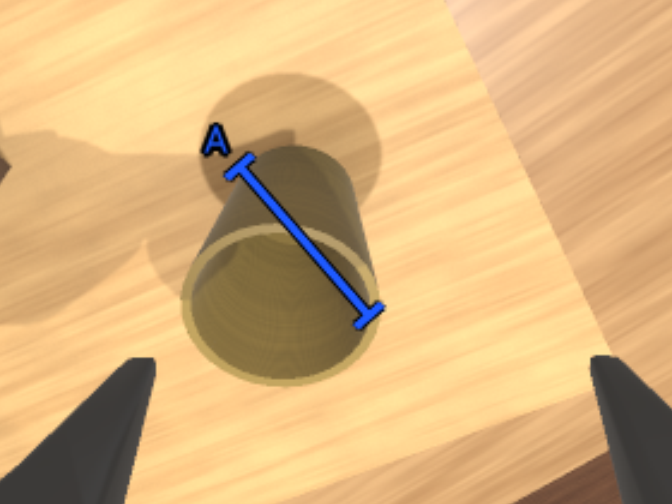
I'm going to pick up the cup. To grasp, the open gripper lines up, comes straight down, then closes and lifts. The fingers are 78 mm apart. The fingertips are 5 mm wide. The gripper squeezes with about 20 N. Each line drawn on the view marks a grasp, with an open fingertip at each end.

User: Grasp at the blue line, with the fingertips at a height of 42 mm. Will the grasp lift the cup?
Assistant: Yes.
